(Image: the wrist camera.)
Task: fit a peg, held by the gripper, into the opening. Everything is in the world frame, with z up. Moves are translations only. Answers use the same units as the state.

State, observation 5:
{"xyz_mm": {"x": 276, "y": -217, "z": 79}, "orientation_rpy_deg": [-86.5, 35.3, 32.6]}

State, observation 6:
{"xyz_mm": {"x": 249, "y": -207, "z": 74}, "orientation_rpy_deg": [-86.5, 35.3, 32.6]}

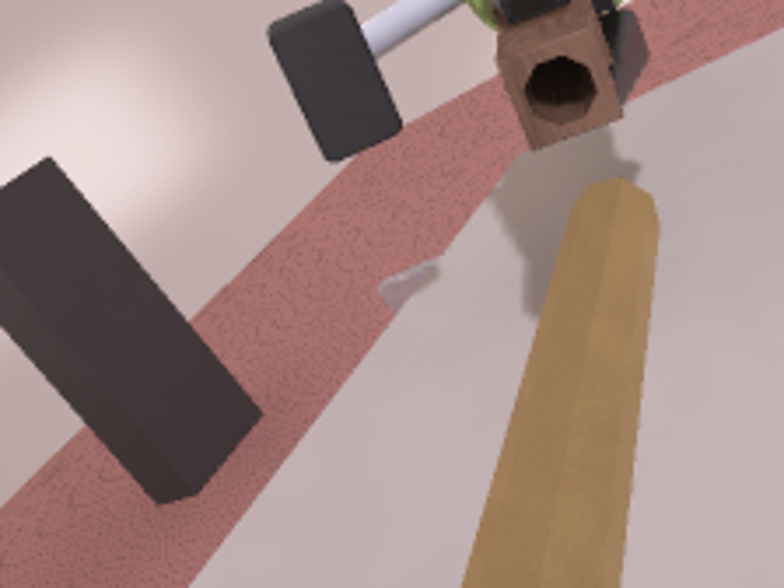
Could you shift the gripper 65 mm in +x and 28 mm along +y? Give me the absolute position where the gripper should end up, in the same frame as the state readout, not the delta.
{"x": 314, "y": -179, "z": 74}

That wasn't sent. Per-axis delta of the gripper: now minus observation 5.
{"x": -27, "y": 10, "z": -5}

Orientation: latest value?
[-86.5, 35.3, 32.6]
